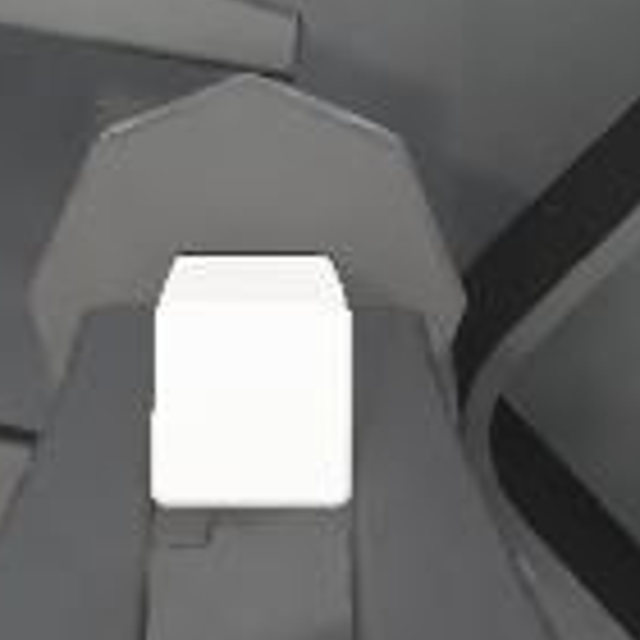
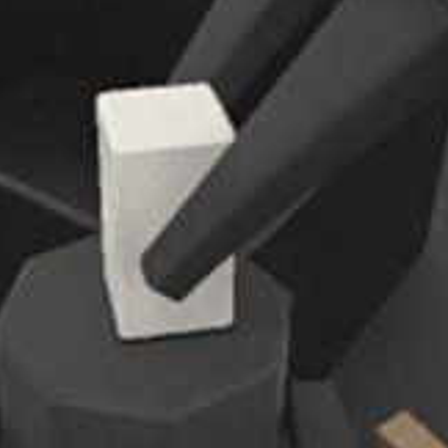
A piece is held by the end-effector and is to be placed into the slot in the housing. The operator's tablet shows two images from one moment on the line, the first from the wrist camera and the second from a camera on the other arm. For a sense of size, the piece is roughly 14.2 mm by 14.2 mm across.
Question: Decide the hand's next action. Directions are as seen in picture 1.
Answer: It's lined up and straight, so guide it straight in.
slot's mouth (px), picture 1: [252, 337]
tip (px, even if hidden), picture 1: [252, 337]
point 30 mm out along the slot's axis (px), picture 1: [250, 415]
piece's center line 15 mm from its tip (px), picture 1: [252, 370]
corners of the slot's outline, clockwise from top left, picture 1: [170, 251], [336, 252], [335, 425], [167, 423]
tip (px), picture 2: [166, 299]
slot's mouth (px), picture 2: [166, 301]
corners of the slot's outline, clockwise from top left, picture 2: [102, 273], [209, 261], [236, 331], [118, 345]
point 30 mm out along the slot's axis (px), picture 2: [166, 96]
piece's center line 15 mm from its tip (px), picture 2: [165, 203]
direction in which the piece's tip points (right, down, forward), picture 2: [0.02, 0.88, 0.47]
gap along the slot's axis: 0 mm
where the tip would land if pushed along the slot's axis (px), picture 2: [166, 301]
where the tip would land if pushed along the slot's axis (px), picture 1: [252, 337]
